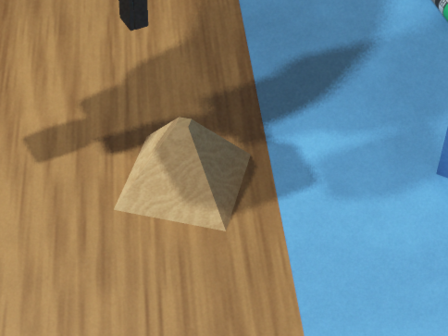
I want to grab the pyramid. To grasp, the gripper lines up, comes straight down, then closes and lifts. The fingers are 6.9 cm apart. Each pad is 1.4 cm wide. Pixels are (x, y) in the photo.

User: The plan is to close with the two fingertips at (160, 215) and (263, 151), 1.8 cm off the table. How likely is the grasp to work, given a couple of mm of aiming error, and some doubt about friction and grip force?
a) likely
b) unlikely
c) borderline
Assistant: b
